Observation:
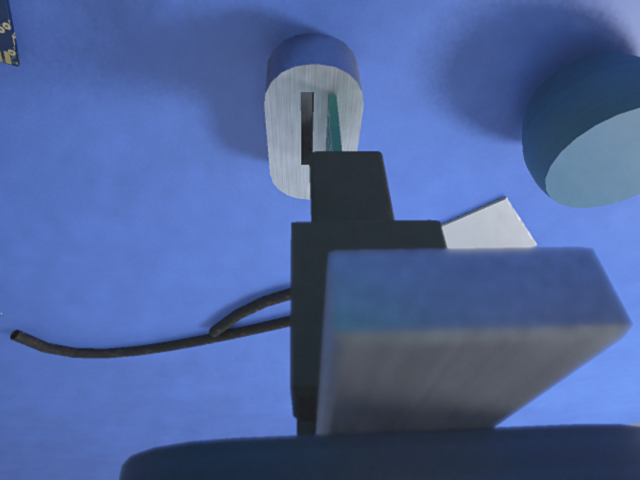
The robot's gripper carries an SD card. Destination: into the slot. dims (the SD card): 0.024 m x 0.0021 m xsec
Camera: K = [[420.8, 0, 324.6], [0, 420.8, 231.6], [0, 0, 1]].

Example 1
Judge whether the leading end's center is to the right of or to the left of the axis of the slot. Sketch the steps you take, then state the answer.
Leading end at (330, 131), slot at (307, 131)
Gap along the axis ≈ 0.4 mm
Pushed straight in, it lands at (330, 130)
Its miss has a component of 23.2 px to the right
Scale that way ≈ 3.61 px/mm
Offset = 23.2 / 3.61 = 6.4 mm
Final answer: right
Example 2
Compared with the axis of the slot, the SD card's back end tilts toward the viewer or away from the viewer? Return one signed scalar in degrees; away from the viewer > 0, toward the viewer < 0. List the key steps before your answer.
Leading end at (330, 131)
10 mm back along its center line: (332, 156)
If it were straight, that would be at (332, 156)
The difference has a component of 0.5 px toward the viewer
At about 2.82 px/mm, that's 0.5 / 2.82 = 0.2 mm
Its back end leans asin(0.2 / 10) = 1° that way, so its leading end points away from the viewer
Final answer: -1
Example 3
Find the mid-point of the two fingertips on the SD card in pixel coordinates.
(341, 196)
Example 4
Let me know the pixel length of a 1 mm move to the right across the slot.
3.6
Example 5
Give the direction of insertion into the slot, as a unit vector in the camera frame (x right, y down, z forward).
[-0.04, -0.80, 0.60]
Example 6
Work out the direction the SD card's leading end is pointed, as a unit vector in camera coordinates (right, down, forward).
[-0.04, -0.79, 0.61]
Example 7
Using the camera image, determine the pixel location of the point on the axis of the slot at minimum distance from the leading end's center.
(307, 132)
